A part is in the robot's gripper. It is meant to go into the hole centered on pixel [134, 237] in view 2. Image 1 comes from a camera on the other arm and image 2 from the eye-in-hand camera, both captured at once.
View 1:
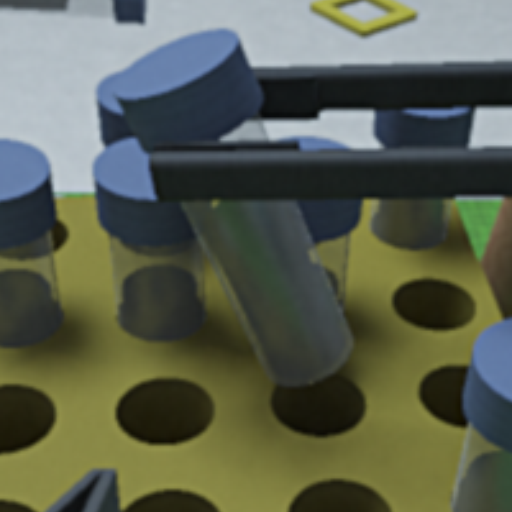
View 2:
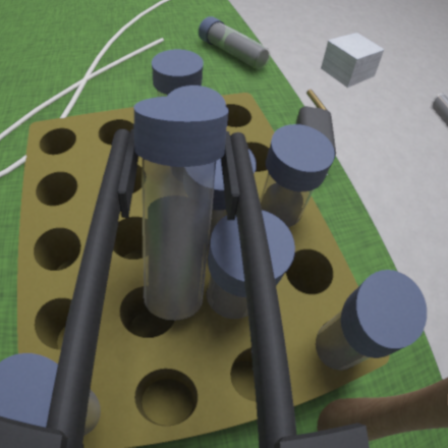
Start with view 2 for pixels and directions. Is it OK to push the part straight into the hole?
Not yet. Swing the part's back end 5° to the left and 23° toward the viewer, pivoting on its tip. Move the part 14.3 mm to the left and 37.3 mm away from the viewer. Then guide it straight in.
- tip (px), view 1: [310, 357]
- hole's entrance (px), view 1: [165, 410]
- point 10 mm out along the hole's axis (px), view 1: [163, 381]
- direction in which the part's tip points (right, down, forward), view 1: [0.32, 0.71, 0.62]
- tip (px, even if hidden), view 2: [173, 300]
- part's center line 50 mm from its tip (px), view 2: [177, 200]
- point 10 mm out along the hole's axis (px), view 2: [132, 226]
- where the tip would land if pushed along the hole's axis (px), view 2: [173, 304]
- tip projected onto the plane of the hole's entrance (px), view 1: [309, 373]
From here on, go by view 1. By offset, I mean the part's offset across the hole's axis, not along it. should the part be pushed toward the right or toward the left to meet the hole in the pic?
toward the left
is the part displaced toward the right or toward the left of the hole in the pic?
toward the right
